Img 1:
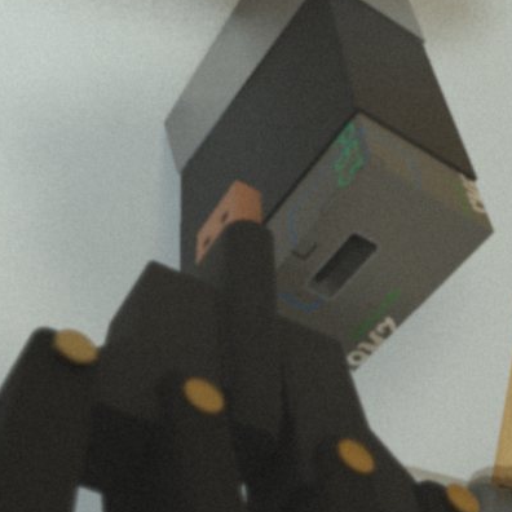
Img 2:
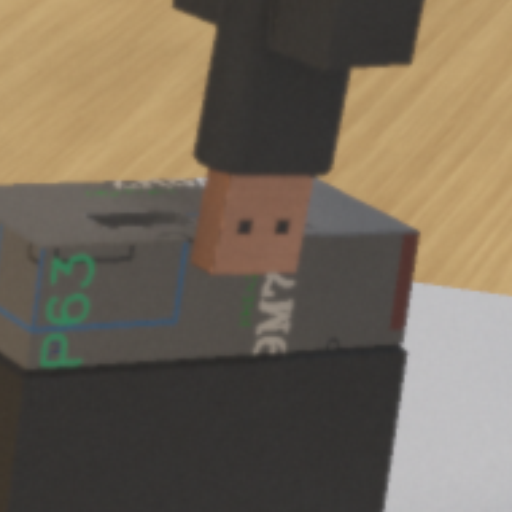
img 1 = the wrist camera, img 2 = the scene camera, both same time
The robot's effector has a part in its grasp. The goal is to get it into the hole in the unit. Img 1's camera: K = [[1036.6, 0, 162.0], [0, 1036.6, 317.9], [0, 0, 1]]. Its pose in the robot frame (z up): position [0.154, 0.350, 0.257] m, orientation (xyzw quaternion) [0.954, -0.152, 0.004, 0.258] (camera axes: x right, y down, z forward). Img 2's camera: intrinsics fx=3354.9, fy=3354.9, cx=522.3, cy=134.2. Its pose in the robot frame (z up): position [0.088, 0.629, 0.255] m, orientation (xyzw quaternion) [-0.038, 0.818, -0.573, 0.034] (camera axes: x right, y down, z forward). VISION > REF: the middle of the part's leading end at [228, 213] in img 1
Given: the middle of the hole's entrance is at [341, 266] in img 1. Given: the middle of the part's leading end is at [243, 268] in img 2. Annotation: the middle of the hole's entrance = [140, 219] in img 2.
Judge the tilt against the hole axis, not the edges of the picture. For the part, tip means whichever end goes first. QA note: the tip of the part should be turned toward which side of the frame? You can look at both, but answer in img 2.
Right

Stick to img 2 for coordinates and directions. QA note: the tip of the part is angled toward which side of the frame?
Left

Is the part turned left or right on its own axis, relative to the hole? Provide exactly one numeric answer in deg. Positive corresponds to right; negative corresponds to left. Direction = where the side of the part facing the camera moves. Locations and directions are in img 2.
4

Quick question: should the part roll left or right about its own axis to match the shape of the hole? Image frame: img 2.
left

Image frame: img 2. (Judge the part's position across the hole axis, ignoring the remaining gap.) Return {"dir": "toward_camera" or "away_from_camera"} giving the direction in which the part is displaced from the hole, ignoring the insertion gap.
{"dir": "toward_camera"}

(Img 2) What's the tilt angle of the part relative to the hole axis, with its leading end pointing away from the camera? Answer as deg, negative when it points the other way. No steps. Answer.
-1

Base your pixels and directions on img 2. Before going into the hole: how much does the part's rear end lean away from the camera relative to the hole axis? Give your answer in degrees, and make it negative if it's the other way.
1
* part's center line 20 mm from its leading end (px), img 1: [227, 297]
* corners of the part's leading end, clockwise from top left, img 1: [235, 179], [261, 191], [221, 246], [197, 234]
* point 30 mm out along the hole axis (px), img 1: [366, 395]
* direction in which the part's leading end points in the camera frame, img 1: [0.05, -0.66, 0.75]
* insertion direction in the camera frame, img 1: [0.02, -0.63, 0.77]
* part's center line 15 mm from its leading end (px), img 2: [267, 142]
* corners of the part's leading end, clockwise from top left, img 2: [188, 263], [273, 262], [296, 274], [211, 275]
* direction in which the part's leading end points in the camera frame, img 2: [-0.20, 0.96, 0.20]
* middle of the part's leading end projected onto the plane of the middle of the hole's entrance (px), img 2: [242, 272]
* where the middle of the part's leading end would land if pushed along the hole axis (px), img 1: [228, 211]

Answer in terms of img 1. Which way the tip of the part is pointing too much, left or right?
It points too much to the right.

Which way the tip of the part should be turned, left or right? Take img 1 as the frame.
It should be turned to the left.

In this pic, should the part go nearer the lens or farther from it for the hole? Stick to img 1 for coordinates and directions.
Farther

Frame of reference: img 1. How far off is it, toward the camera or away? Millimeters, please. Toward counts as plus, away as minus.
+13 mm
